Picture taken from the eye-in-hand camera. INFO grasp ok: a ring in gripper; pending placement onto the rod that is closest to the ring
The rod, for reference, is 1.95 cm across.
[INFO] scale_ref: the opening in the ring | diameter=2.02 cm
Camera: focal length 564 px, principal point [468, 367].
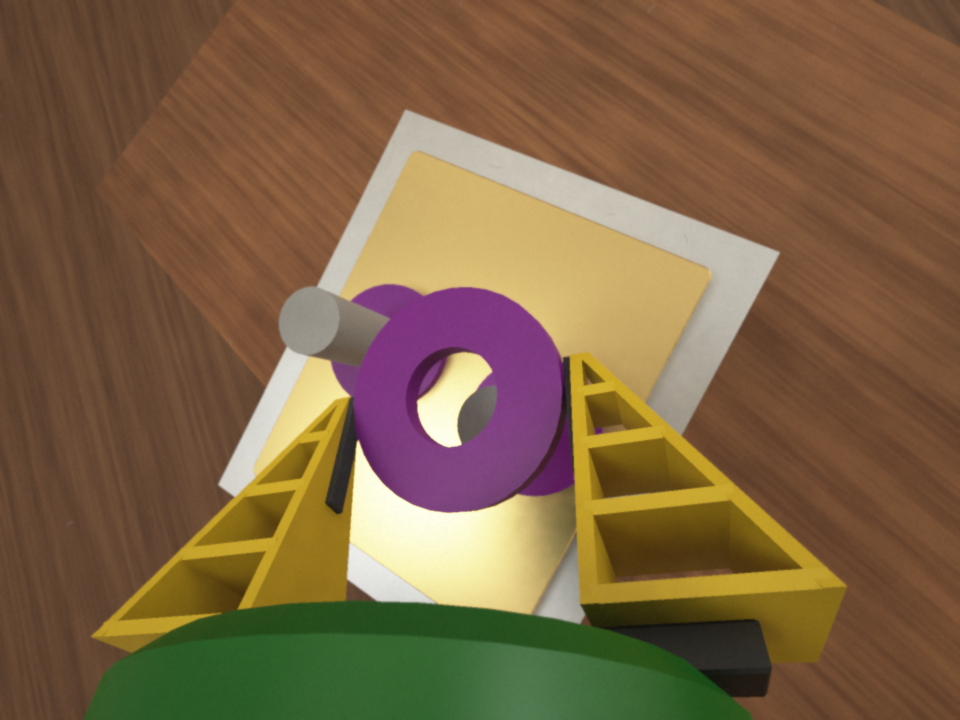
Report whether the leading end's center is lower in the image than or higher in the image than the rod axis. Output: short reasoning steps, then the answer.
Leading end at [460, 399], rod at [493, 424]
Gap along the axis ≈ 23.9 mm
Pushed straight on, it lands at [489, 404]
Its miss has a component of 20.5 px toward the top of the picture
Scale that way ≈ 4.03 px/mm
Offset = 20.5 / 4.03 = 5.1 mm
Answer: Higher
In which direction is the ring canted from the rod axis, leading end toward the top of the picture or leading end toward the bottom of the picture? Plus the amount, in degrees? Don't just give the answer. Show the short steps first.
Leading end at [460, 399]
10 mm back along its center line: [439, 392]
If it were straight, that would be at [444, 396]
The difference has a component of 4.8 px toward the top of the picture
At about 5.18 px/mm, that's 4.8 / 5.18 = 0.9 mm
Its tail end leans asin(0.9 / 10) = 5° that way, so its leading end points toward the bottom of the picture
Answer: 5° down
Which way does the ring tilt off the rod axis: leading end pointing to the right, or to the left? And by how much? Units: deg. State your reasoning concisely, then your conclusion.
Leading end at [460, 399]
10 mm back along its center line: [439, 392]
If it were straight, that would be at [444, 396]
The difference has a component of 5.0 px to the left
At about 4.89 px/mm, that's 5.0 / 4.89 = 1.0 mm
Its tail end leans asin(1.0 / 10) = 6° that way, so its leading end points to the right
Answer: 6° right
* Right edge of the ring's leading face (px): [568, 396]
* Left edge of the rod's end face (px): [456, 425]
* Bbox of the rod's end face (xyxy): [456, 385, 532, 464]
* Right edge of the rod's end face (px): [532, 424]
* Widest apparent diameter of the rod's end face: 79 px
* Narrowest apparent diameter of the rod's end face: 76 px
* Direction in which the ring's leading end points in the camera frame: [0.39, 0.19, 0.90]
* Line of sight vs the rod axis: 15°
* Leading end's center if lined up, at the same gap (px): [465, 424]
